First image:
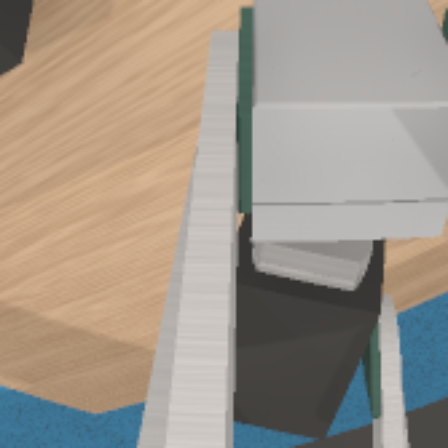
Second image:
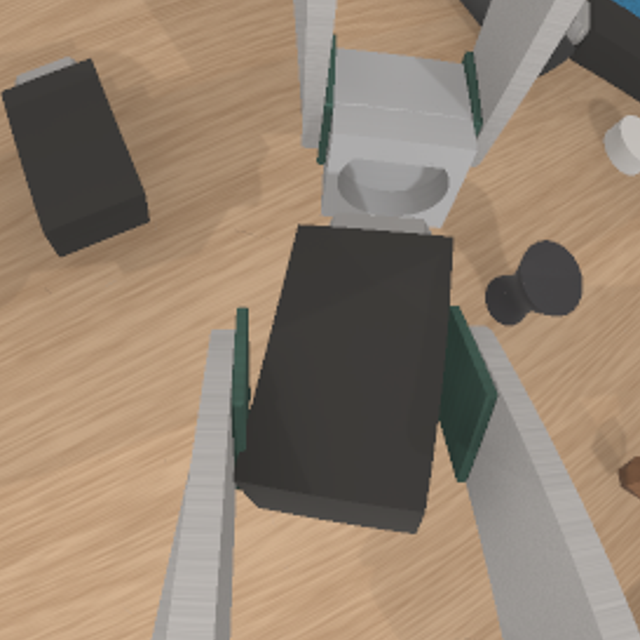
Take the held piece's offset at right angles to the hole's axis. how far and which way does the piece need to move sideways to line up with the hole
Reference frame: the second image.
3.1 mm right
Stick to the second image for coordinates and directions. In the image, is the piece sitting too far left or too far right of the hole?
Left
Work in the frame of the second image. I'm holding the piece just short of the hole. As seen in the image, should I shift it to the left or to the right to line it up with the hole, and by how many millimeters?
To the right, 3.1 mm
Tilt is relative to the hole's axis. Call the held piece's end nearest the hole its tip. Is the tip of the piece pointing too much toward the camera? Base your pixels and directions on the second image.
No
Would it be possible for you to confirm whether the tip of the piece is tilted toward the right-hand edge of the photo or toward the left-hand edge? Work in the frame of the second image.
It is tilted toward the right-hand edge.
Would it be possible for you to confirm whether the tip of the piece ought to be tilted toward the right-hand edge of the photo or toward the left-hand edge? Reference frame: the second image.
It ought to be tilted toward the left-hand edge.
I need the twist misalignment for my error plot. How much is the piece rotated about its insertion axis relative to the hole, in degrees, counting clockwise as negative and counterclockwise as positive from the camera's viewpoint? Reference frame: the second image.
12°
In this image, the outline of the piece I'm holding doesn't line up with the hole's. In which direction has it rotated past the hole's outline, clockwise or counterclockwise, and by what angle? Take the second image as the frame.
Counterclockwise, 12°.
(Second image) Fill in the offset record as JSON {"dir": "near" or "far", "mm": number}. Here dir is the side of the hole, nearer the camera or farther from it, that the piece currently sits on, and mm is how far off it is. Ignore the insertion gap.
{"dir": "near", "mm": 1.7}
